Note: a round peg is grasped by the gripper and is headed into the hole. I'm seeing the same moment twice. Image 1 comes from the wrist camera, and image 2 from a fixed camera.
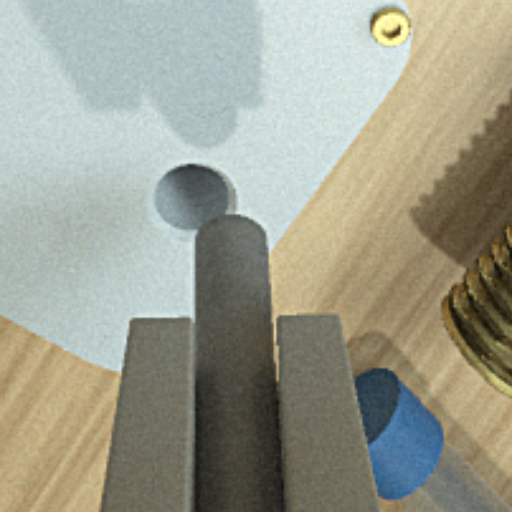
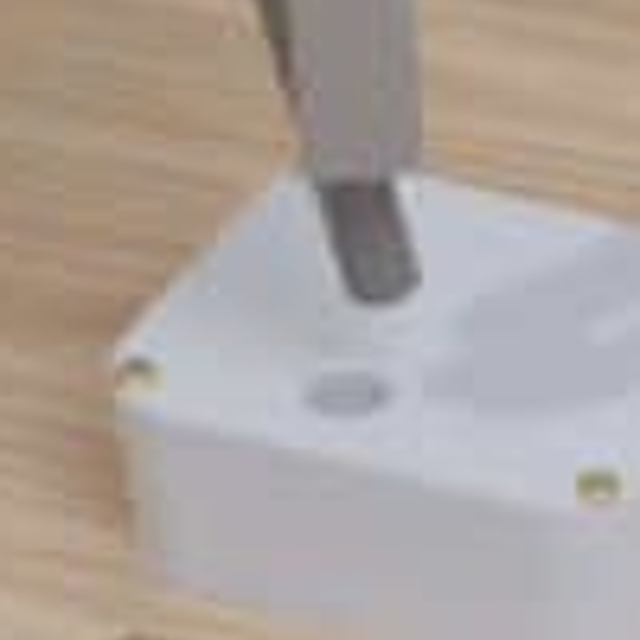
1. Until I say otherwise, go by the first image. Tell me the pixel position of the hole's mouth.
x=191, y=202
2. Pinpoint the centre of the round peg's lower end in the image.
x=231, y=238
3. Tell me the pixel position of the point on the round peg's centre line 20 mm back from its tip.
x=235, y=372
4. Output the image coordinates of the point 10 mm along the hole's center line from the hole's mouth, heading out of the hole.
x=190, y=247
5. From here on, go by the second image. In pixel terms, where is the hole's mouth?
x=345, y=388
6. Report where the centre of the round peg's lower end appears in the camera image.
x=384, y=288
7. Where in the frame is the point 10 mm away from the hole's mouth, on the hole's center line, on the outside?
x=336, y=315
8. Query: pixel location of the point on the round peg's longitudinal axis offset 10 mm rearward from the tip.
x=362, y=214
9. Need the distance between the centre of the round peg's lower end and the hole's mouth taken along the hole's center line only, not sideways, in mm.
16.3 mm
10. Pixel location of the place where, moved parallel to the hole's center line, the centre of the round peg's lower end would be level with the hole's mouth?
x=399, y=407
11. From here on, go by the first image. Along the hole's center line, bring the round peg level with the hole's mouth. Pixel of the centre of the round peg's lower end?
x=229, y=164
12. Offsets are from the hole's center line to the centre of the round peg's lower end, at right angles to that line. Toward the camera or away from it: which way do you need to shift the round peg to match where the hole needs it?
Away
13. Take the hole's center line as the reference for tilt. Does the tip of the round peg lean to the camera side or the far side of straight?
It leans to the camera side, by 9°.
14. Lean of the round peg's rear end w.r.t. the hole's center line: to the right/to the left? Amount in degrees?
Right, 1 degree
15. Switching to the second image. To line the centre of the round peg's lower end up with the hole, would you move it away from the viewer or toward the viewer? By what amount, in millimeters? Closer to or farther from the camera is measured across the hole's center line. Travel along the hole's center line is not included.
Away, 4.9 mm
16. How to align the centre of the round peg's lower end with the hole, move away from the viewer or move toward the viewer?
Away
